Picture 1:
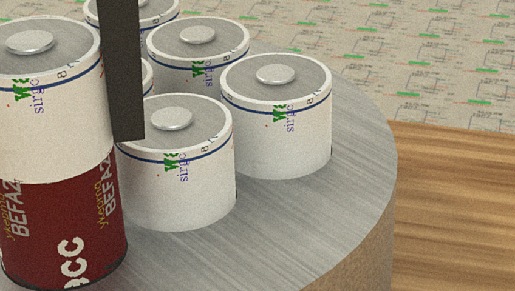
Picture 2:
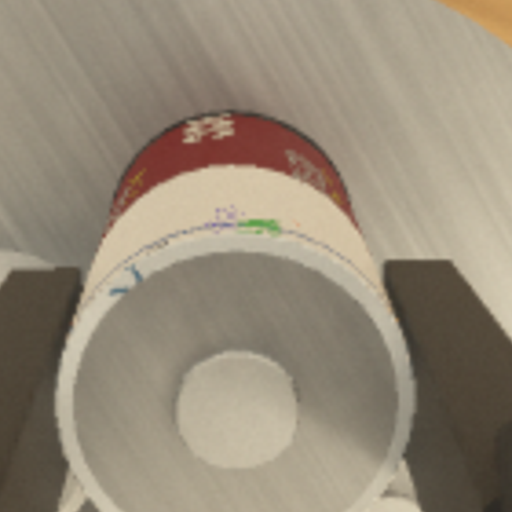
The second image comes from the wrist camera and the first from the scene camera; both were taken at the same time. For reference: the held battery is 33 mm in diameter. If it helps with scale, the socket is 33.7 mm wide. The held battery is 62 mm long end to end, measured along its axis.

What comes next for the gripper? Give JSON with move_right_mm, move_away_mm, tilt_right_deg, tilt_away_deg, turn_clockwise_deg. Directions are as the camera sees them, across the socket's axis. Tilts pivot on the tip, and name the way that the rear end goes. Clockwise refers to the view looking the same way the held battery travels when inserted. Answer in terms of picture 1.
{"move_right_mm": 0.0, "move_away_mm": -0.2, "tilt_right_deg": 0, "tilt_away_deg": 0, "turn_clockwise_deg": 0}
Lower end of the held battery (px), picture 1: [64, 250]
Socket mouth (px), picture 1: [64, 251]
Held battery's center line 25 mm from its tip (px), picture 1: [51, 172]
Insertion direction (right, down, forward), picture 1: [0.03, 0.85, 0.52]
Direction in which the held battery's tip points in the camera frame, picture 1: [0.03, 0.85, 0.52]
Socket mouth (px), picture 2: [232, 231]
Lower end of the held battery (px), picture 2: [232, 233]
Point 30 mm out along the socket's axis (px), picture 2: [233, 299]
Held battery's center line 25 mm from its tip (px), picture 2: [233, 288]
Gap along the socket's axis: 0.2 mm
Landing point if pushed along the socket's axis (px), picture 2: [232, 233]
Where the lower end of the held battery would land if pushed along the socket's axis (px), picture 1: [64, 251]
